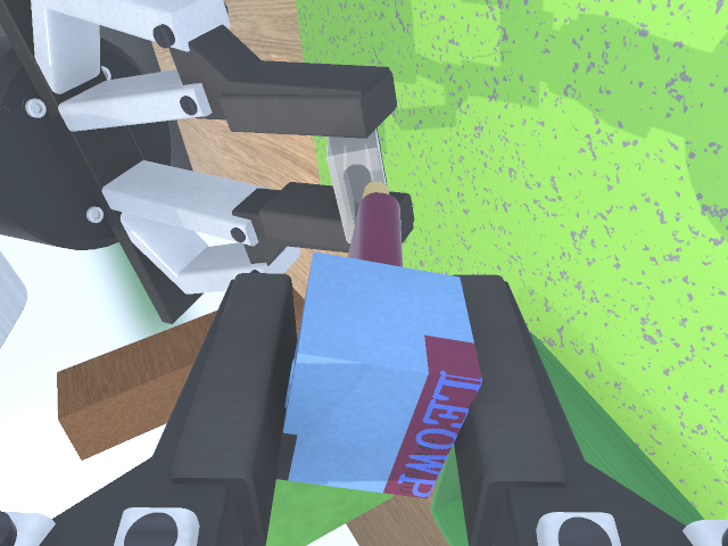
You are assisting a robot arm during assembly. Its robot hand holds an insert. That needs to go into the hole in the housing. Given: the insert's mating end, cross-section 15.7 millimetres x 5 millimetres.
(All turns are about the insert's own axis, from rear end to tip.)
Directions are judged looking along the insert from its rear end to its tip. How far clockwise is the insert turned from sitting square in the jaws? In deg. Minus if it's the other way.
11
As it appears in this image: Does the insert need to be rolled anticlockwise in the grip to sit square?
yes
